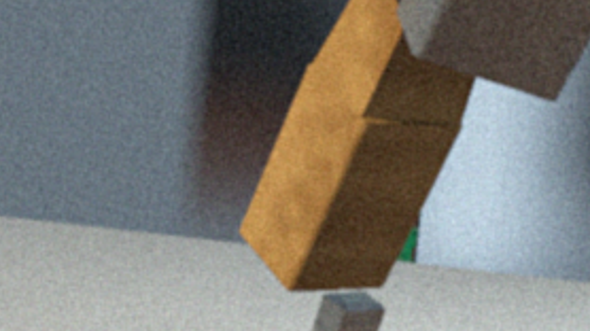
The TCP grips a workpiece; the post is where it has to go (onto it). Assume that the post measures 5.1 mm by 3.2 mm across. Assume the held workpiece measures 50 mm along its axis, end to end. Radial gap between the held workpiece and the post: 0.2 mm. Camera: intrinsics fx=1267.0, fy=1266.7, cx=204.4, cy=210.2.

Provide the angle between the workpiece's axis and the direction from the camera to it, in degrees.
62°
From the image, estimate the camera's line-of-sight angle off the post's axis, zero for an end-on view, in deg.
69°
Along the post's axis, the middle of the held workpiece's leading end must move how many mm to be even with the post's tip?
3.5 mm
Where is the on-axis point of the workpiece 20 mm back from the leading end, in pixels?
[401, 61]
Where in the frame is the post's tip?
[355, 298]
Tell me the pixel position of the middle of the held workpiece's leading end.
[310, 261]
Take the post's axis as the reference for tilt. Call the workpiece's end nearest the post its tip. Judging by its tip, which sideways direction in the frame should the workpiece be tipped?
Right
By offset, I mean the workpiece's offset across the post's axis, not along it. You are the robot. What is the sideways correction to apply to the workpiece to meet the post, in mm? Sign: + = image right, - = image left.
+4.9 mm
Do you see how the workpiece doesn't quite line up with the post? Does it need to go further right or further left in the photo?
It needs to go further right.
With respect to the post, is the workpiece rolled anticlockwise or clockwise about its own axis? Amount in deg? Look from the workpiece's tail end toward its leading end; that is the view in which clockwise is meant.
clockwise, 1°
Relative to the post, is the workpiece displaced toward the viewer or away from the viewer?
Toward the viewer
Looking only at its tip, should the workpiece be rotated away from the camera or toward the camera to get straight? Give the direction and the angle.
Toward the camera, 9°
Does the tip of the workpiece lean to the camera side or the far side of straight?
It leans to the far side, by 9°.
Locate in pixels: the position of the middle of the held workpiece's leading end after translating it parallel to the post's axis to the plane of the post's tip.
[299, 296]
